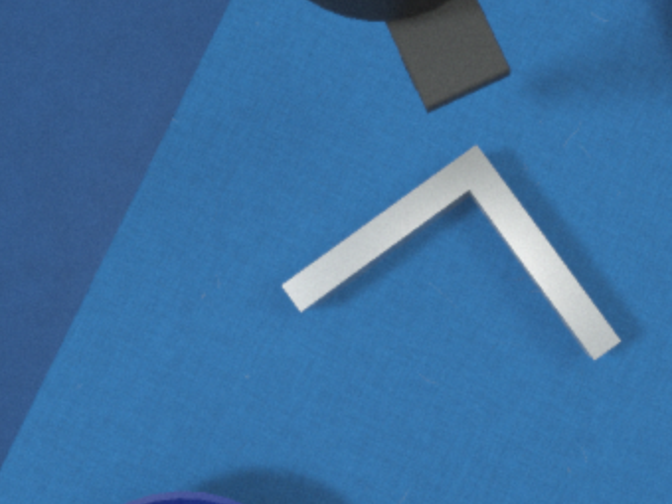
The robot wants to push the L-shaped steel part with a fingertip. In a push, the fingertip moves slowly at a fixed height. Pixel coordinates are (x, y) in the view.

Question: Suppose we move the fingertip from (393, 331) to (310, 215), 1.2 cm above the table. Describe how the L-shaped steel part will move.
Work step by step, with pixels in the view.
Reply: In the view, it goes mostly up.
The center of mass is at (462, 246).
The push's line passes left of the center of mass.
Pushing up, left of the center of mass, turns it clockwise.
Answer: It slides, and turns clockwise by about 30° (seen from above).
